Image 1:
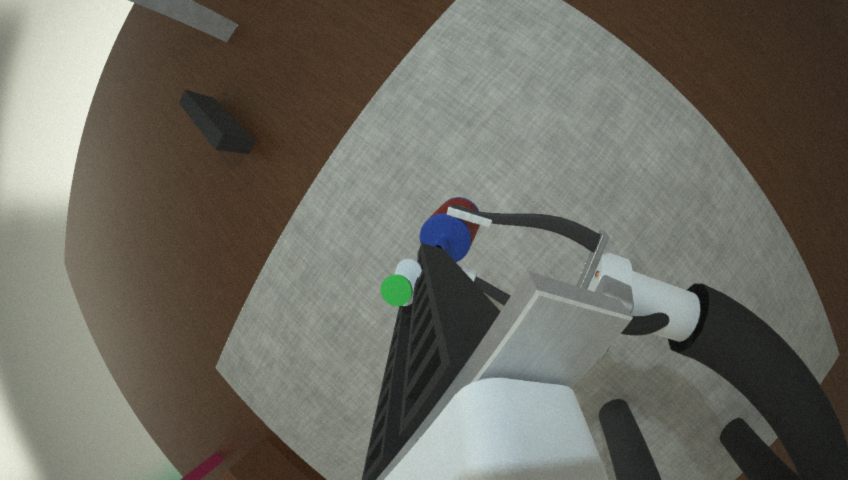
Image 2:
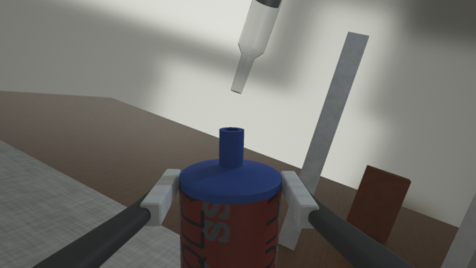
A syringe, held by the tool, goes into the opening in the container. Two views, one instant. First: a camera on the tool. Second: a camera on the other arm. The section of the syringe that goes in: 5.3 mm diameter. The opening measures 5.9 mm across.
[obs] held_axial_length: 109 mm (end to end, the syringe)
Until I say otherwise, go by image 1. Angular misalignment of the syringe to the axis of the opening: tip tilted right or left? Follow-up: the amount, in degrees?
6 degrees left
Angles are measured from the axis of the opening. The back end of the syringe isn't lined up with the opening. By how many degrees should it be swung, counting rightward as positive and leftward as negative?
-6°
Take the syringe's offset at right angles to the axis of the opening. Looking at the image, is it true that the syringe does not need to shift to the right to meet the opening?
Yes
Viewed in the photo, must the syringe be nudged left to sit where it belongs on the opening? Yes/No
Yes
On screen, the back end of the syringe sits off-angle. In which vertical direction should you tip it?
Down
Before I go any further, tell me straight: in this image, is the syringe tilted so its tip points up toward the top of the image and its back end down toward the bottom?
No
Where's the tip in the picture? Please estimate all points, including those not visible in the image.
[438, 256]
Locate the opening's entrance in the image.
[438, 248]
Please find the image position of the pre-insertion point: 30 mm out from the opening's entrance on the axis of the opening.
[426, 265]
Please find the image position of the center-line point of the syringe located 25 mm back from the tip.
[432, 261]
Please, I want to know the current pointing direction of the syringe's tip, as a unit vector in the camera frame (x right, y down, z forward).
[0.17, -0.07, 0.98]
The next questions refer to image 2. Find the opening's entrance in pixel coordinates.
[231, 129]
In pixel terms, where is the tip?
[236, 91]
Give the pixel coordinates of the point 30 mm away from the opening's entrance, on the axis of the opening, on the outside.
[233, 50]
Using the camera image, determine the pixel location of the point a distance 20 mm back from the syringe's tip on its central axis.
[254, 38]
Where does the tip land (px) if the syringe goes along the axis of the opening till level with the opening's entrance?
[235, 131]
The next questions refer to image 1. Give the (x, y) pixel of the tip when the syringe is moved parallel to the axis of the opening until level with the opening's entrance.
[443, 248]
